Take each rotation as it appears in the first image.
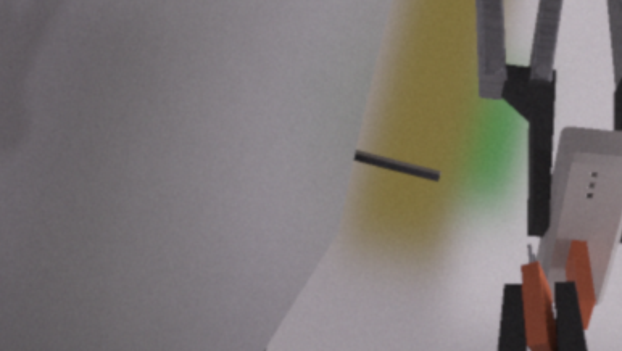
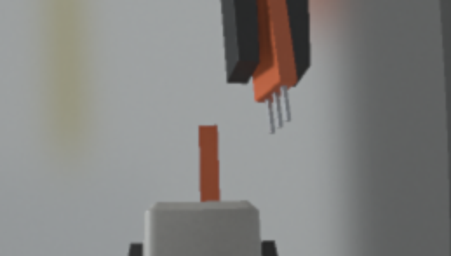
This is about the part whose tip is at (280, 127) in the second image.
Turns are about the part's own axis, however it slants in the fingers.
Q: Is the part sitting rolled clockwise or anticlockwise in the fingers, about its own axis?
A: Anticlockwise
